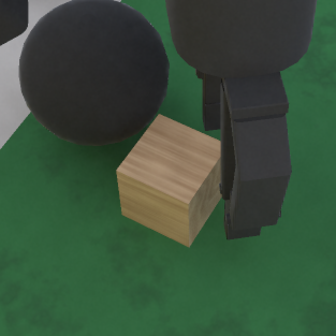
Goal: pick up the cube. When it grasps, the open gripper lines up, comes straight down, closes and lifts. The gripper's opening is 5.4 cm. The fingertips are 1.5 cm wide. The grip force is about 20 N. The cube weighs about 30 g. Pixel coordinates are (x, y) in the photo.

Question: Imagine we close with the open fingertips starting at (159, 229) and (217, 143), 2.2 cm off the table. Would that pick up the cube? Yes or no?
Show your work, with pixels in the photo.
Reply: Way in: clear.
The fingers overlap it by 1.5 cm from their tips.
Width at the pads: 3.6 cm
Once gripped, the pads press on it head-on.
Weight: about 30 g
Center of mass: (174, 180), 0.9 cm horizontally from the middle of where it's gripped
The pads can hold that.
Answer: Yes
